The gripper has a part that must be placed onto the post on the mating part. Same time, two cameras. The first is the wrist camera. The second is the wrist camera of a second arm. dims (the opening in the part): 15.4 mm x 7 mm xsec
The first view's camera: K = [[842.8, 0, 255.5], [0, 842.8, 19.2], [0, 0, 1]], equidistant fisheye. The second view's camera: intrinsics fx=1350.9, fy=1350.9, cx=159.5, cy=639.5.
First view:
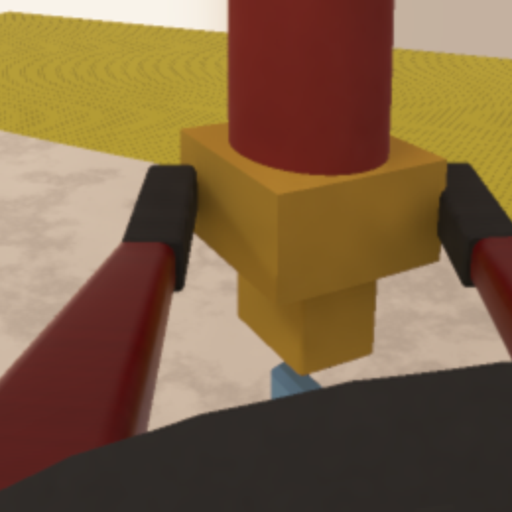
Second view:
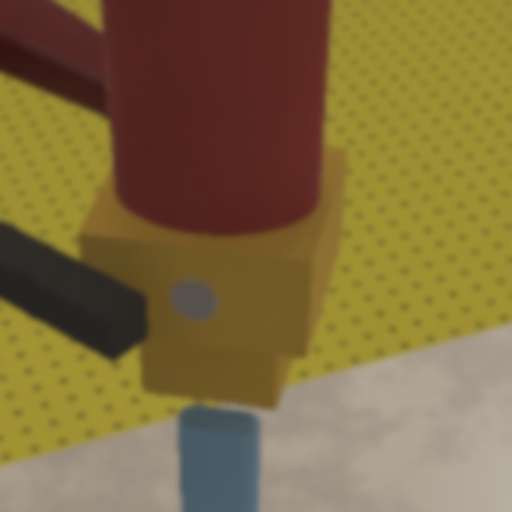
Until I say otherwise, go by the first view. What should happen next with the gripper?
It's lined up and straight, so guide it straight on.
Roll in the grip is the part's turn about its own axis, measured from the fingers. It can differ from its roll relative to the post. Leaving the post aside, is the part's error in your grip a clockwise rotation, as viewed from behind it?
No
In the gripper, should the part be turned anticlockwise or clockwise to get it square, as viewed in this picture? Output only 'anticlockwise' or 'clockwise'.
clockwise
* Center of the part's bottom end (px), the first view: (302, 335)
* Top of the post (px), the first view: (299, 377)
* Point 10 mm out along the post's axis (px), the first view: (301, 327)
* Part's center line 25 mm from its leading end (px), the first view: (305, 196)
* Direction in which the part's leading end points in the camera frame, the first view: [0.00, 0.99, 0.16]
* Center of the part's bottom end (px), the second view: (218, 375)
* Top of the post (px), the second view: (218, 413)
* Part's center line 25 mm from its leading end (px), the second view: (216, 241)
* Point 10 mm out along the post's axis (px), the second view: (218, 365)
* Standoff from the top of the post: 8.4 mm
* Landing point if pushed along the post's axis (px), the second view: (218, 414)
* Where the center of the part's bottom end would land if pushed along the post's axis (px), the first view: (301, 376)
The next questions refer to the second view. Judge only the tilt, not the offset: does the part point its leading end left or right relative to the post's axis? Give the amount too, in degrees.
0°
